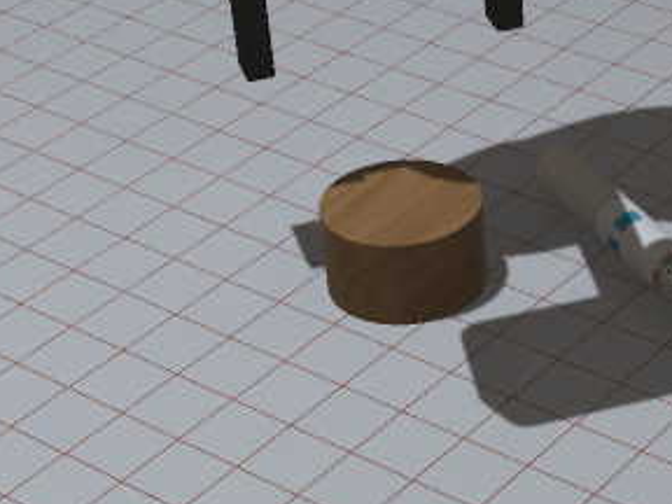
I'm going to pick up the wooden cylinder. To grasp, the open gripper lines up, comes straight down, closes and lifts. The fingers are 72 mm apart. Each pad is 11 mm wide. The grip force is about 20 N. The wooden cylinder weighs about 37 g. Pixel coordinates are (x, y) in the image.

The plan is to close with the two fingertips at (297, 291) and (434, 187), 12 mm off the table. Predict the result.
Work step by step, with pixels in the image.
Way in: clear.
The fingers overlap it by 18 mm from their tips.
Width at the pads: 48 mm
Once gripped, the pads press on it about 20° from head-on.
Weight: about 37 g
Center of mass: (404, 240), 14 mm horizontally from the middle of where it's gripped
The pads can hold that.
Answer: It's held firmly, and lifts cleanly.
